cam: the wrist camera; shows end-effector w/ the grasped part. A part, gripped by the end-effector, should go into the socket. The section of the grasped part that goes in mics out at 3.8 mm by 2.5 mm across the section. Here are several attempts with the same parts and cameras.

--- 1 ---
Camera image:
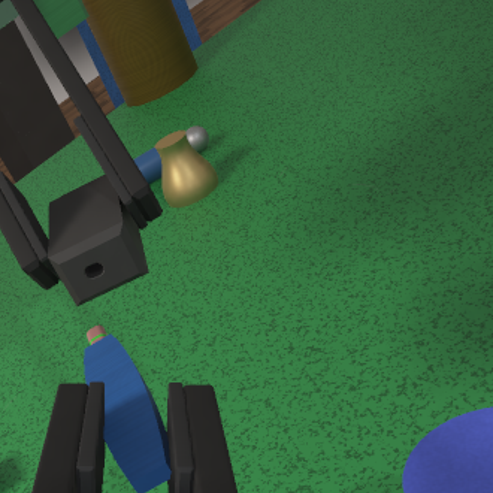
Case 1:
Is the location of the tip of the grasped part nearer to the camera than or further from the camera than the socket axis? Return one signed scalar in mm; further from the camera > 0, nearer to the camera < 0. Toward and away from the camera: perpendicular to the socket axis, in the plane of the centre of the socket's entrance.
+0.9
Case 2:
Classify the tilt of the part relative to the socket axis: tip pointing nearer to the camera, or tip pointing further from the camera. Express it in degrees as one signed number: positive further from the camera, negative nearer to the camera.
+7
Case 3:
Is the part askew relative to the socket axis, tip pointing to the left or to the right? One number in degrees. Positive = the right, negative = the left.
-7
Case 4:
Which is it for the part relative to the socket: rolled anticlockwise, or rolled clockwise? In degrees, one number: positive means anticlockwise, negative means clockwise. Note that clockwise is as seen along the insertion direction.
+2
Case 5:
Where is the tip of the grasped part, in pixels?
[95, 332]
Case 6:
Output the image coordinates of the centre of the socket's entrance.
[94, 270]
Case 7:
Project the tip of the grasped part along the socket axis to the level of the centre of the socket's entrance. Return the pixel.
[90, 274]

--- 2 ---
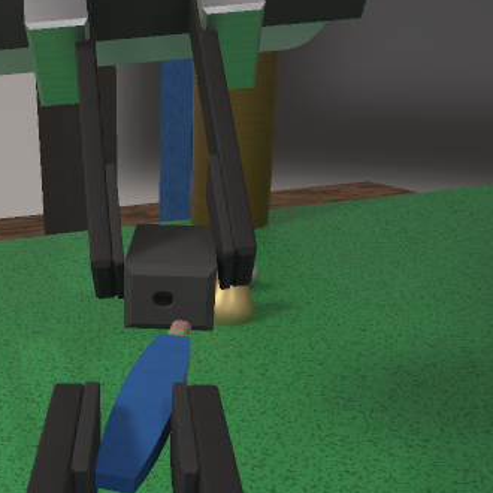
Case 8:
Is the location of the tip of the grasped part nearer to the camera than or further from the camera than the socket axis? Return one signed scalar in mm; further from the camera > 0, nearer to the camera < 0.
+2.8
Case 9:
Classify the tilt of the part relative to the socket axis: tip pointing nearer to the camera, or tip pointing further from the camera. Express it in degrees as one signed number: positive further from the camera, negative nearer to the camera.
-5
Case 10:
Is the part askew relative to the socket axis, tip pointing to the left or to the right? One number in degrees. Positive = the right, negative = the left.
+9
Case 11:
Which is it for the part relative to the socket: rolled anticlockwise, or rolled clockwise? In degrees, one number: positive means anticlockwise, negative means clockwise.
-3
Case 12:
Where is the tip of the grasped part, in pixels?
[181, 326]
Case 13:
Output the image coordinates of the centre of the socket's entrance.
[162, 299]
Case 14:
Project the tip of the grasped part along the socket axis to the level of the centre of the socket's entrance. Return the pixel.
[182, 314]

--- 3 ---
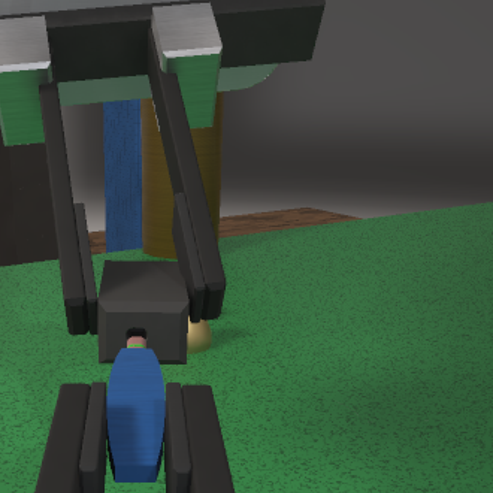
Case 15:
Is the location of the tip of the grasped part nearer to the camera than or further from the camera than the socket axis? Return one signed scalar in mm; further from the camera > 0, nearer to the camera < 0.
-0.1
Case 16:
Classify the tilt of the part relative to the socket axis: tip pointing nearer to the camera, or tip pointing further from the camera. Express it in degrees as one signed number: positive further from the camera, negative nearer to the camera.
0
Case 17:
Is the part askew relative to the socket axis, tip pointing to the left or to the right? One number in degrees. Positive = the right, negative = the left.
0
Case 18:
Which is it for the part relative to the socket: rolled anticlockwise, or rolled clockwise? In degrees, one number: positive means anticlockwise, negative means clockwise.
0
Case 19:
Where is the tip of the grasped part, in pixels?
[136, 342]
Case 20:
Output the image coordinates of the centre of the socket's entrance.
[136, 335]
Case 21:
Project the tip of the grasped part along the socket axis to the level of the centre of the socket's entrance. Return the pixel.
[136, 335]

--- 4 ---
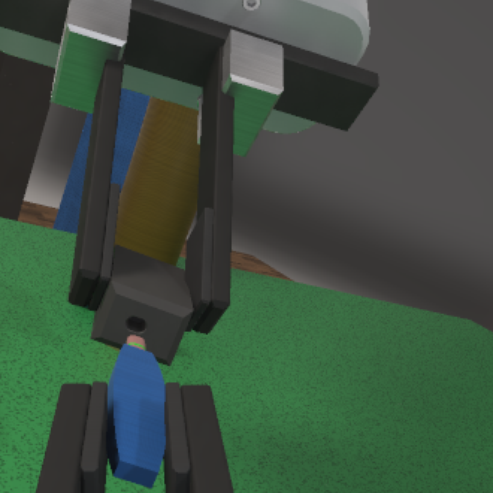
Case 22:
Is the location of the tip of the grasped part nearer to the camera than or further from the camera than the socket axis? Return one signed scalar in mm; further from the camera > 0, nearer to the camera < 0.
0.0
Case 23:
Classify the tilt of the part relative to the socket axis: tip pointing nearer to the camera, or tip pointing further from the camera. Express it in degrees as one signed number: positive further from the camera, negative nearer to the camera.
0
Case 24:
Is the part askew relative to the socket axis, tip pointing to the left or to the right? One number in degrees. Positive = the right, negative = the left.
0
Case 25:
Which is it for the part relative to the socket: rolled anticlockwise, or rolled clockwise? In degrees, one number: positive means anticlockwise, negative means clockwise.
0
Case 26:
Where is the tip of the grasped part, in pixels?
[135, 341]
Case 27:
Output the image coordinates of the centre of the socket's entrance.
[136, 325]
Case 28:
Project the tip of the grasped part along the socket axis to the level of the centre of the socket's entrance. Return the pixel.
[136, 324]

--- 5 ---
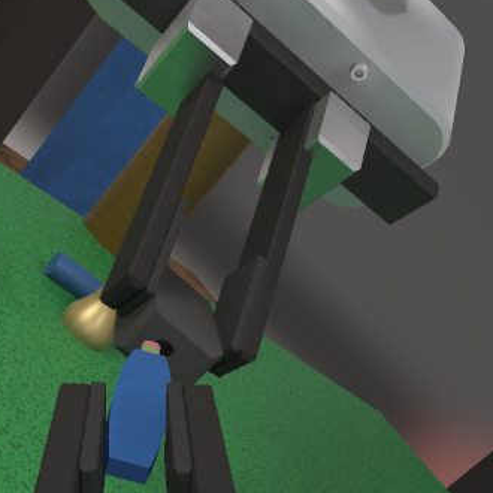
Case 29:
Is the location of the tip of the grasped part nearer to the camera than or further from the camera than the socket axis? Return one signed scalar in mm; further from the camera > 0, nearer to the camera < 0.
-1.5
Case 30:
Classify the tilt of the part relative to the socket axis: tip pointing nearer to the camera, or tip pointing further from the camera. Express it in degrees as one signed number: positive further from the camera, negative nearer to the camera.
+2
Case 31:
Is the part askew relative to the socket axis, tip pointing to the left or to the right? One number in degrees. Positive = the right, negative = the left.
+4
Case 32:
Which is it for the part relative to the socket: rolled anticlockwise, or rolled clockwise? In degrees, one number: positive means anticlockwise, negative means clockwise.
+27
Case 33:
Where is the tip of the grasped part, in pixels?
[150, 347]
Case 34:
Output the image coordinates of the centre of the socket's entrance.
[163, 348]
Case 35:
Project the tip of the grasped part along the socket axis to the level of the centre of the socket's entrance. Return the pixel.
[150, 342]

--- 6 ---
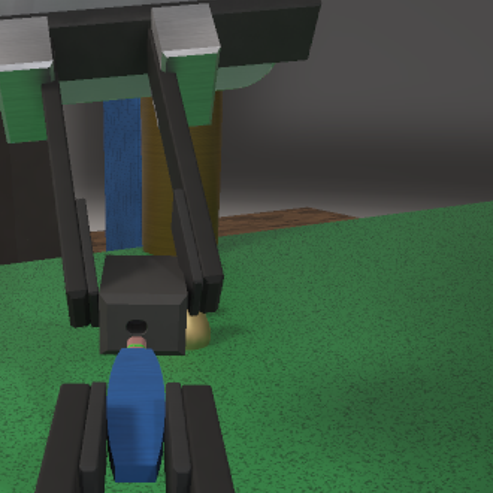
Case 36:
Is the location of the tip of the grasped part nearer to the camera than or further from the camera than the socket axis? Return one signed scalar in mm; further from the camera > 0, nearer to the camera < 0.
0.0
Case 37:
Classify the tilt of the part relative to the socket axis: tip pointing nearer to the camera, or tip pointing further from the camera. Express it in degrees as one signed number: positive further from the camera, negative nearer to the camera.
0
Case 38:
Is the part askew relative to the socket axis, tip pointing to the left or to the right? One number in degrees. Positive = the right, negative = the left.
0
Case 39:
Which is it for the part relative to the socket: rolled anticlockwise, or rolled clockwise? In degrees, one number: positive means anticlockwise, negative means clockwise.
0
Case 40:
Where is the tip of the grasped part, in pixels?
[136, 342]
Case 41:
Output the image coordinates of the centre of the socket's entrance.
[136, 327]
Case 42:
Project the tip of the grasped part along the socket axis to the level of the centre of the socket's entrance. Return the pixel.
[136, 327]

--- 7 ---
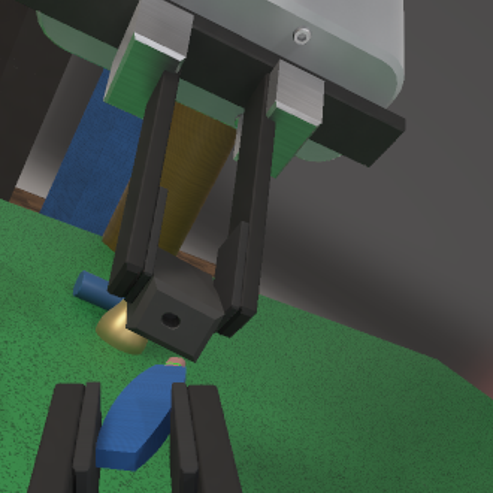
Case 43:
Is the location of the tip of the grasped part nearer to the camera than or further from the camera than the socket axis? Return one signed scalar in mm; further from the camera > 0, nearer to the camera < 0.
+1.3
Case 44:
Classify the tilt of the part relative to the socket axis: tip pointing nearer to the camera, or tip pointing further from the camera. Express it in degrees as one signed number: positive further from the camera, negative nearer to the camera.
+8
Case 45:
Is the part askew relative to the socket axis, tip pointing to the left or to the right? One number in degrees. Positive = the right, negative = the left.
+11
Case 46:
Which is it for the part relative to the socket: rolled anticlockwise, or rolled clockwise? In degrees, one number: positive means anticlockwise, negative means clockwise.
+27
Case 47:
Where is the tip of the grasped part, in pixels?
[176, 363]
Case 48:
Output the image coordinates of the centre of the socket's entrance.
[170, 320]
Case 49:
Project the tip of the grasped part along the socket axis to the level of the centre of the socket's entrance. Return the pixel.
[172, 325]

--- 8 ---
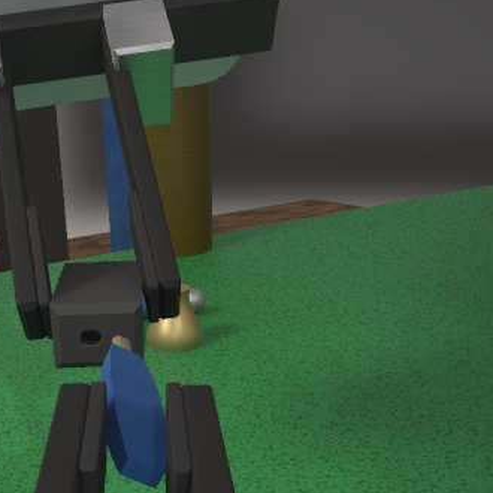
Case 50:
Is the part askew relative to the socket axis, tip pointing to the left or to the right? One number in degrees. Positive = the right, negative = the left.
-4
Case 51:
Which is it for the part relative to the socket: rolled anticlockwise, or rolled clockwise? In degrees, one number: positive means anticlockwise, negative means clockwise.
-29
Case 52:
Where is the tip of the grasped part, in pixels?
[120, 342]
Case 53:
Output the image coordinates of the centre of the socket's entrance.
[90, 338]
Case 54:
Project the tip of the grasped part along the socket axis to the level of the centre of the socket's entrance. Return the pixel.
[121, 338]
